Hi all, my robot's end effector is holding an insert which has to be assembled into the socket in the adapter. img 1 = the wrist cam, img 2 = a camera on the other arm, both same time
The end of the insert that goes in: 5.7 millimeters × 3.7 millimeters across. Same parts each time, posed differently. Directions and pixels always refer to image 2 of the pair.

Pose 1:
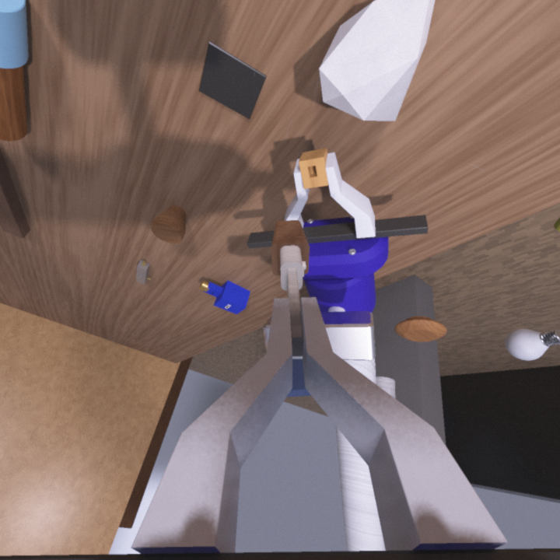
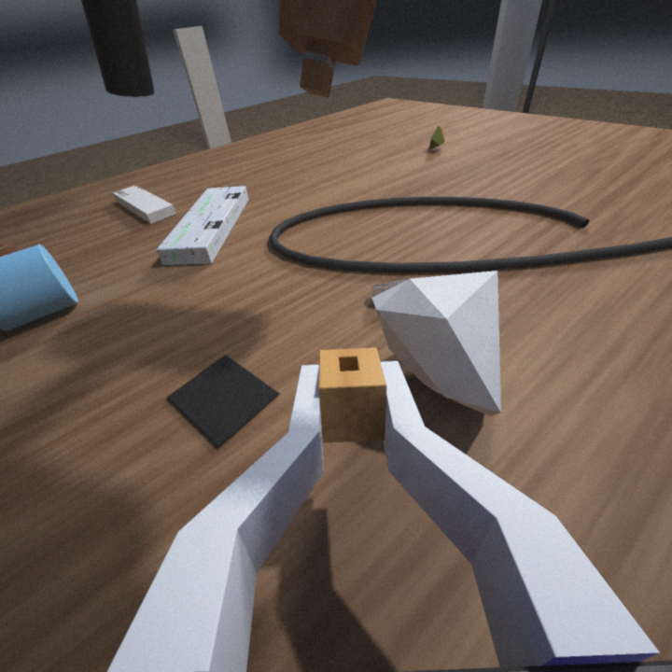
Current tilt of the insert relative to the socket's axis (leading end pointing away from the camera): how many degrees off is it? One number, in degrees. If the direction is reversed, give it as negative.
0.5
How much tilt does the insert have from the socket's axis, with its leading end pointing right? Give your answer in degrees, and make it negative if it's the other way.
-14.0
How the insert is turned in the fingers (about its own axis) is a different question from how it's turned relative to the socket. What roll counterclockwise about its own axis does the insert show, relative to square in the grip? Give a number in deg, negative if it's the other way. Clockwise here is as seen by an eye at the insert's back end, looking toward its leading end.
0.0
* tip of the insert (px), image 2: (315, 92)
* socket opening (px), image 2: (348, 363)

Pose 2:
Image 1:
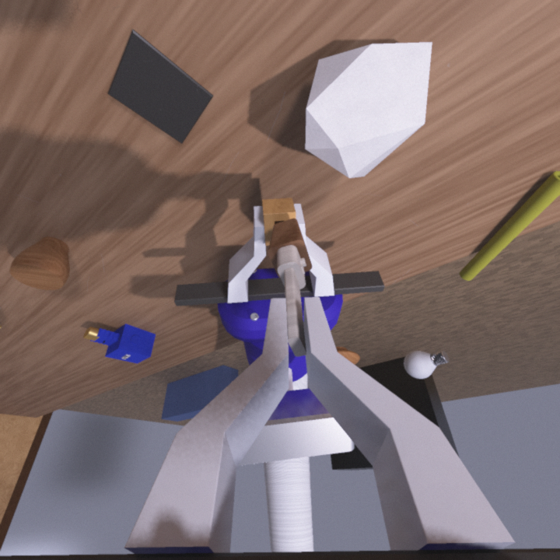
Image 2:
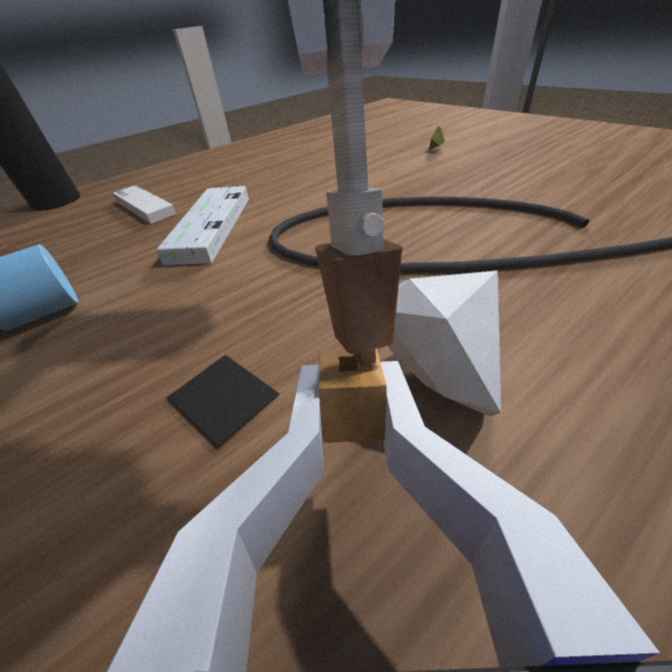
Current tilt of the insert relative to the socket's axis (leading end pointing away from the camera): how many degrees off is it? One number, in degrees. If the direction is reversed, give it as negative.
0.3
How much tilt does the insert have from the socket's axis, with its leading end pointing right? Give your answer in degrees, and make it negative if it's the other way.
3.5
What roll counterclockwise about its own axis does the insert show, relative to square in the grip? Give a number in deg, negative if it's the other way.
17.6
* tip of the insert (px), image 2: (364, 359)
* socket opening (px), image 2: (348, 363)
